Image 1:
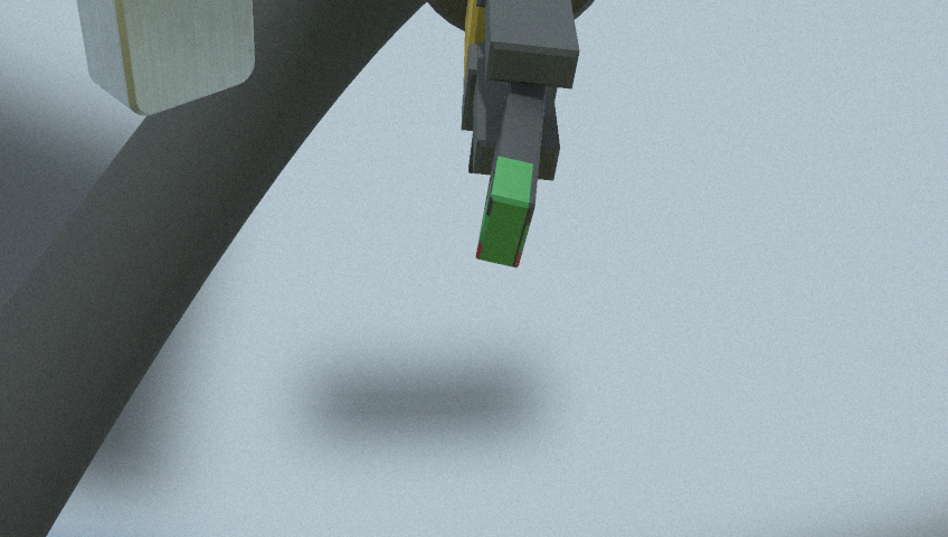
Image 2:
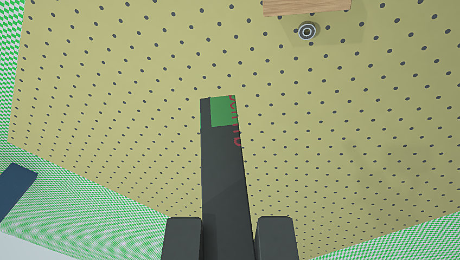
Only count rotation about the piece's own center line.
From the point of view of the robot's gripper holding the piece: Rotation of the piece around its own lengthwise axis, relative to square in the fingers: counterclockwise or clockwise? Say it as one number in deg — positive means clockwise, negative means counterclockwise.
-4.4

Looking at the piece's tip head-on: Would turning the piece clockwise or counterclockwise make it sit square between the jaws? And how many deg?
counterclockwise, 4.4°
